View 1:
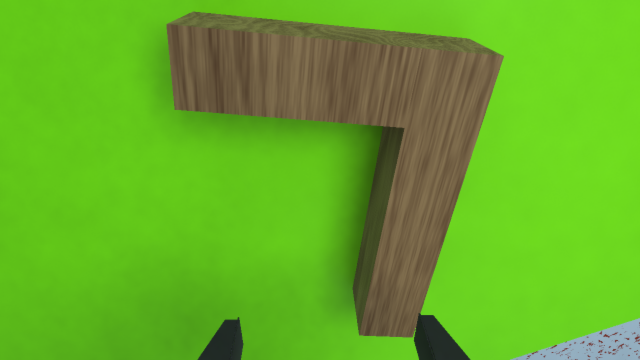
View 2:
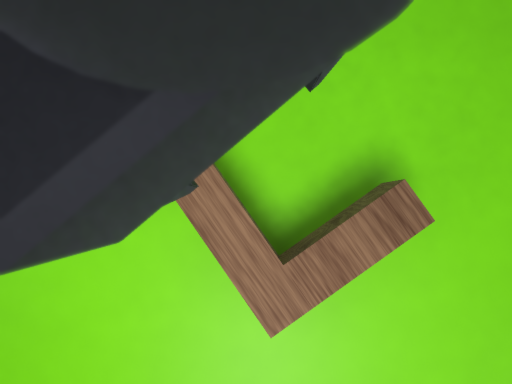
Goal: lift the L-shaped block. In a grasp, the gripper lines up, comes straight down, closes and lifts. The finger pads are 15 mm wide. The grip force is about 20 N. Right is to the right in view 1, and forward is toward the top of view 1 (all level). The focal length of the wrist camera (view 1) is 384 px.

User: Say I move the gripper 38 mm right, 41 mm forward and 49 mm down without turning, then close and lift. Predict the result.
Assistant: It's held firmly, and lifts cleanly.

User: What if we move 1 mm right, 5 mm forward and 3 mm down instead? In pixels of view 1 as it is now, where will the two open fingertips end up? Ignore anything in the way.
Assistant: (243, 314) and (417, 310)

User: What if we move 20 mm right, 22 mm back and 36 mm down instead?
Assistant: (300, 297) and (433, 294)

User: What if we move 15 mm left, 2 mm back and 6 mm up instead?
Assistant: (195, 350) and (377, 345)
